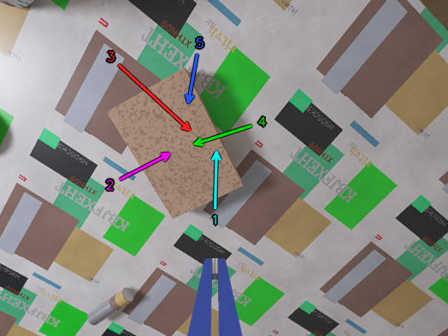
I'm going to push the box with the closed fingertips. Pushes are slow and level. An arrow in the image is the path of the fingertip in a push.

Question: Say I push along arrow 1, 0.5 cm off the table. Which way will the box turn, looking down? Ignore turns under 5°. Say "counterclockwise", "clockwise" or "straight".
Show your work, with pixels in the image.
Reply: The push goes from (215, 208) to (216, 152).
In the image, it goes mostly up.
The center of mass is at (179, 147).
The push's line passes right of the center of mass.
Pushing up, right of the center of mass, turns it counterclockwise.
Answer: counterclockwise
